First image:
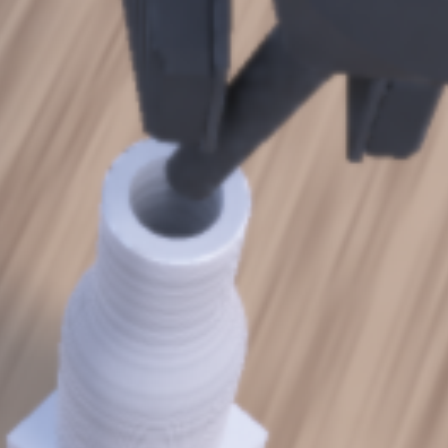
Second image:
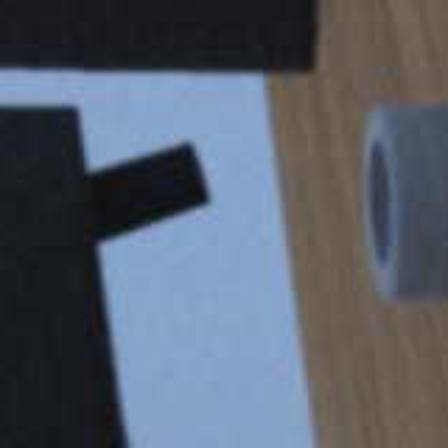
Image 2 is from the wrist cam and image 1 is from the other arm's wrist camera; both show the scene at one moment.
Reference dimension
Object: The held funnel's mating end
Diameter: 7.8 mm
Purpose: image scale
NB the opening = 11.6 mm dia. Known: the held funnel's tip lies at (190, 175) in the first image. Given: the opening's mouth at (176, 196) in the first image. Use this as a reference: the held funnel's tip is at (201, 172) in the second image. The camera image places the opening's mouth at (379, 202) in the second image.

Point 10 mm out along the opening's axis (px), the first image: (183, 154)
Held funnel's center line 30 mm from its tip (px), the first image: (318, 34)
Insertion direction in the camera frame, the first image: [-0.01, 0.47, 0.88]
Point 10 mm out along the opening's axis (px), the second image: (275, 203)
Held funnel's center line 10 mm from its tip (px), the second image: (105, 203)
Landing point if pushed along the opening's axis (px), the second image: (367, 171)
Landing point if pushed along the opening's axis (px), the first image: (178, 244)
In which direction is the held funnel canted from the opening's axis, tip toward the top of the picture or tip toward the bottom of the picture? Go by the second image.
Up
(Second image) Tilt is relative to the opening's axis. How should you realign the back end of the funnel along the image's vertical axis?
Tilt it up
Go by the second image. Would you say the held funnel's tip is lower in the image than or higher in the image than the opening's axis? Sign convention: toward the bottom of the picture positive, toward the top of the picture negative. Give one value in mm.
-2.9
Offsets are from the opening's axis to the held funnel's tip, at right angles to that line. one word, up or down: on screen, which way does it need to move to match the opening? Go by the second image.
down
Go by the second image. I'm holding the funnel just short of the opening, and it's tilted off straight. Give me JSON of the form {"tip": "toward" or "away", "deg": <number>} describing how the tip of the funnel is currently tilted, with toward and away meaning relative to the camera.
{"tip": "toward", "deg": 10}
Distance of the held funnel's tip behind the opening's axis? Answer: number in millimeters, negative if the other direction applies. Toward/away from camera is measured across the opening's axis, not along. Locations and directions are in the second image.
5.7
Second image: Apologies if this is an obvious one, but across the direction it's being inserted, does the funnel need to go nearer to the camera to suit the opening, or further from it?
nearer
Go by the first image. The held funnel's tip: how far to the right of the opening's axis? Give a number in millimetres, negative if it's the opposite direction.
1.2
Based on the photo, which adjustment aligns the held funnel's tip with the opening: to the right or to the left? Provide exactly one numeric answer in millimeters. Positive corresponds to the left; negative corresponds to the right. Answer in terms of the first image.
1.2
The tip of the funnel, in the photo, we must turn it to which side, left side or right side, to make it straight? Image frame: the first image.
right
